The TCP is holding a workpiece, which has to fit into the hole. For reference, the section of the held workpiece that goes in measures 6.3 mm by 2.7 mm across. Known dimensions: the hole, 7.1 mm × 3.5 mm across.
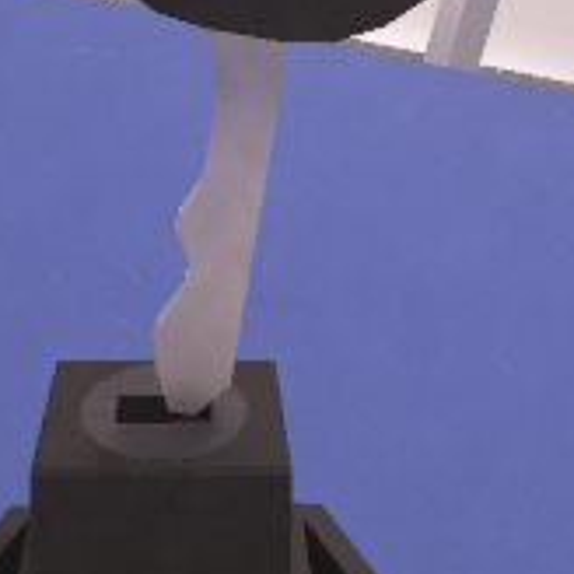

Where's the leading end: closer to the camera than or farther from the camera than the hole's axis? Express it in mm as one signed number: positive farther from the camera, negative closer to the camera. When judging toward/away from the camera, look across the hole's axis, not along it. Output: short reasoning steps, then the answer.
Leading end at [183, 402], hole at [163, 409]
Gap along the axis ≈ 0.3 mm
Pushed straight in, it lands at [183, 406]
Its miss has a component of 2.4 px farther from the camera
Scale that way ≈ 7.83 px/mm
Offset = 2.4 / 7.83 = 0.3 mm
Answer: 0.3
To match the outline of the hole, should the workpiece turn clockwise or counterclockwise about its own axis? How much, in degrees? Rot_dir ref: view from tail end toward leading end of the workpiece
7° counterclockwise
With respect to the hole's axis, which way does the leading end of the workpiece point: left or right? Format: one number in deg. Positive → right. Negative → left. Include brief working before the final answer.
Leading end at [183, 402]
30 mm back along its center line: [247, 13]
If it were straight, that would be at [183, 8]
The difference has a component of 63.6 px right
At about 14.56 px/mm, that's 63.6 / 14.56 = 4.4 mm
Its tail end leans asin(4.4 / 30) = 8° that way, so its leading end points left
Answer: -8
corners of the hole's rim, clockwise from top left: [117, 395], [211, 395], [212, 423], [114, 423]
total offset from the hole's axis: 1.5 mm
